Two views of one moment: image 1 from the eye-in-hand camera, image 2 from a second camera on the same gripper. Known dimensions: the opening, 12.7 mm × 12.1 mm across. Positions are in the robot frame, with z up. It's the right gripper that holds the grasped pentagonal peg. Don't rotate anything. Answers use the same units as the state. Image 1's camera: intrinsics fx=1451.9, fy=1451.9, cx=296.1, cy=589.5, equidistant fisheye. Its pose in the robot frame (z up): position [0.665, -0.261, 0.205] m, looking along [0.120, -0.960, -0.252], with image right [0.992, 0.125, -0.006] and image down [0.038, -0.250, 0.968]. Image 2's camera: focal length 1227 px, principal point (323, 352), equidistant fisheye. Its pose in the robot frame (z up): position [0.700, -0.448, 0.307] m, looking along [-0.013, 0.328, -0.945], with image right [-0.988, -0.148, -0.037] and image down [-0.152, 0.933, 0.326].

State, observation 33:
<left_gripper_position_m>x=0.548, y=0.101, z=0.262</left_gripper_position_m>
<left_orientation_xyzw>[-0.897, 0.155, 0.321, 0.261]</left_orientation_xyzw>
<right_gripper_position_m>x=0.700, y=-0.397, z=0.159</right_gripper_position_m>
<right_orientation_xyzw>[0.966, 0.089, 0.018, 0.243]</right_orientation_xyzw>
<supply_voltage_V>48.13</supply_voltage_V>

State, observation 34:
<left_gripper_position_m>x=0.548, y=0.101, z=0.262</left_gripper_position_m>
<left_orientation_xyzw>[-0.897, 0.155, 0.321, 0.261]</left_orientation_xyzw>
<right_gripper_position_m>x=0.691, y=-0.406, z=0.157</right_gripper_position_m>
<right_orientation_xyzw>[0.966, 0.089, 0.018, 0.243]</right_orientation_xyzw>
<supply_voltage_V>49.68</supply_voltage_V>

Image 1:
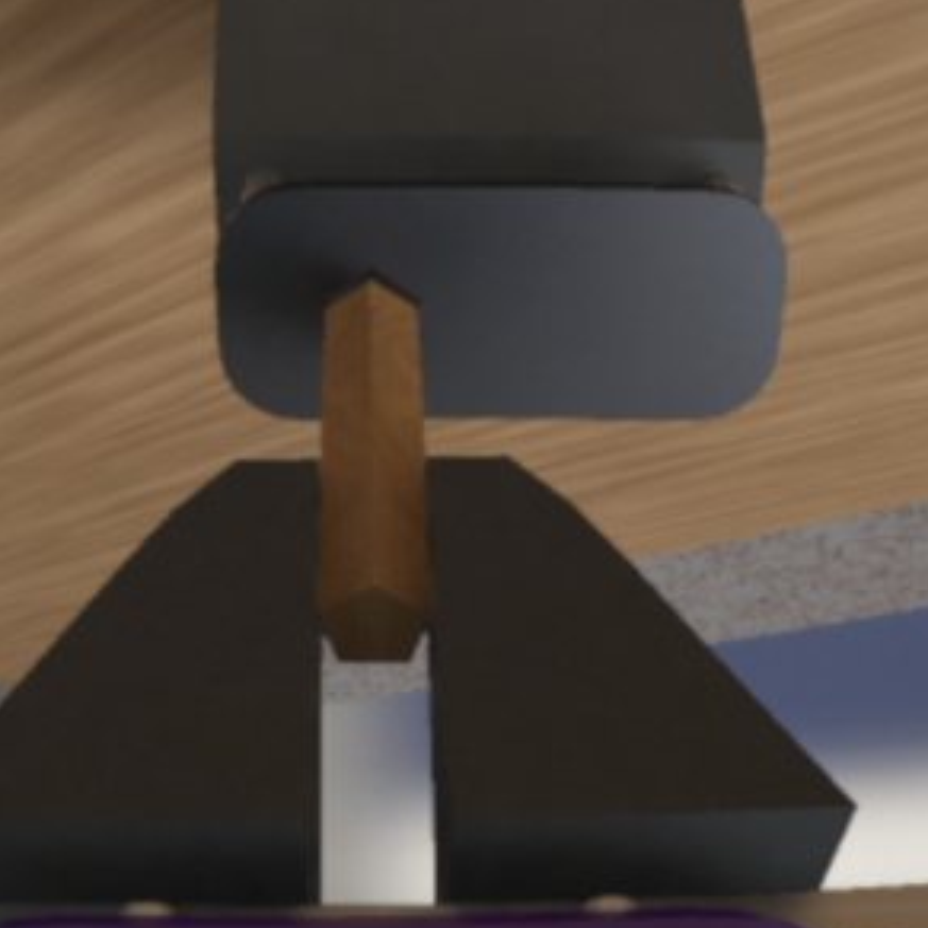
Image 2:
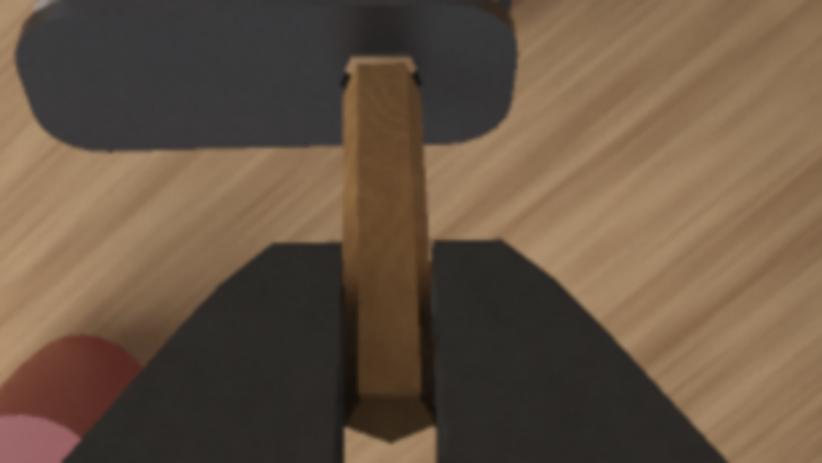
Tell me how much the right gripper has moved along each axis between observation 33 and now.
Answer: x=-0.009, y=-0.009, z=-0.002

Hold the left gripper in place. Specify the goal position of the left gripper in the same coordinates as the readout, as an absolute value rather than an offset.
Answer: x=0.548, y=0.101, z=0.262
